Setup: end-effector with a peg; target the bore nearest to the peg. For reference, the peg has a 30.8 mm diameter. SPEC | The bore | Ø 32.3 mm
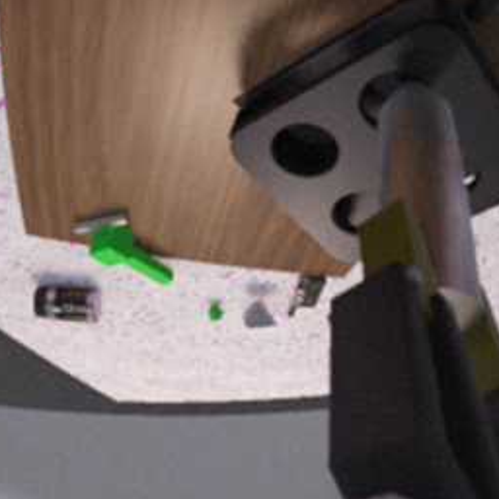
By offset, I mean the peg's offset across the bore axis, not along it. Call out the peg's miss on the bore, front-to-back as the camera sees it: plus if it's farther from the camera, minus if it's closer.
-5 mm
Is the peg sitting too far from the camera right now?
No
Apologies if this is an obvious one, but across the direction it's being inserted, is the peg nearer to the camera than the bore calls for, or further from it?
nearer
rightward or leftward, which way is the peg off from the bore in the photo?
rightward
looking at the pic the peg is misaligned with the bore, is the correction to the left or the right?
to the left
